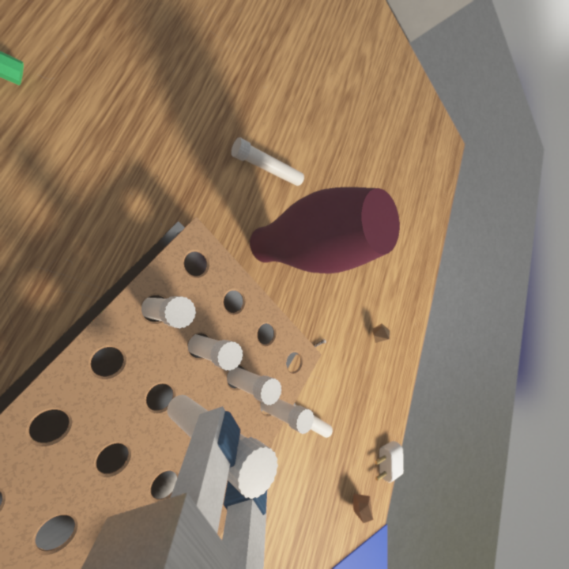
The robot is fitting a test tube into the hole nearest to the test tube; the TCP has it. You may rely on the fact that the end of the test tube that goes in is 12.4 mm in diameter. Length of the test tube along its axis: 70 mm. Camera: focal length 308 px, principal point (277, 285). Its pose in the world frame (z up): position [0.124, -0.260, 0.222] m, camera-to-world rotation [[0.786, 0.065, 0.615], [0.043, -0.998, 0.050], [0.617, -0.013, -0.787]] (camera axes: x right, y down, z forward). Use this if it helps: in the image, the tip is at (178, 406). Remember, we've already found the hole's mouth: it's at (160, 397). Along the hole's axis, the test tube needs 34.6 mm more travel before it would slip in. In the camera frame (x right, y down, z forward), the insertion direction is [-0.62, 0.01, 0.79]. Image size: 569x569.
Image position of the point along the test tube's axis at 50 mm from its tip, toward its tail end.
(228, 447)
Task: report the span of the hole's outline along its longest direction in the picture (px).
30 px
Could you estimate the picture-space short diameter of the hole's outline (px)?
24 px
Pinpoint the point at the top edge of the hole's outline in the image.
(160, 384)
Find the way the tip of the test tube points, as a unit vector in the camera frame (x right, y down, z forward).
[-0.62, 0.01, 0.79]
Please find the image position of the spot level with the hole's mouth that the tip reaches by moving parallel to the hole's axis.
(157, 389)
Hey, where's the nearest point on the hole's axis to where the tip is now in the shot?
(182, 416)
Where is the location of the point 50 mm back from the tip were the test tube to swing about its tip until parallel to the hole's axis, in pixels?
(228, 447)
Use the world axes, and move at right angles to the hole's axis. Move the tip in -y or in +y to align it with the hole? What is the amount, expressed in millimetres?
-y, 5.1 mm
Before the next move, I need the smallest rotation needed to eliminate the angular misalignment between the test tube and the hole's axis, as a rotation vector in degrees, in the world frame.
[0, 0, 0]
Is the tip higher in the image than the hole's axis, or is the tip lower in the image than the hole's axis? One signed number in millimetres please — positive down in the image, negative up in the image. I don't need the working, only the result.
-5.2
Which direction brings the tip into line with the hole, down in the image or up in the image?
Down
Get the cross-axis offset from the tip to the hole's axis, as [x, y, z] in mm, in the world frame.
[2.1, -5.1, 0.0]
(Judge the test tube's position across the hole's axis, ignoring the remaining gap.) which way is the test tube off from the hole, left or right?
left
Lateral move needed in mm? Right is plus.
1.8 mm
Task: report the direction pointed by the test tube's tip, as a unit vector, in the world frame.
[0.00, 0.00, -1.00]
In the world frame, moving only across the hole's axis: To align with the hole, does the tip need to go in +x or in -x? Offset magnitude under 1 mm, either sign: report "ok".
+x
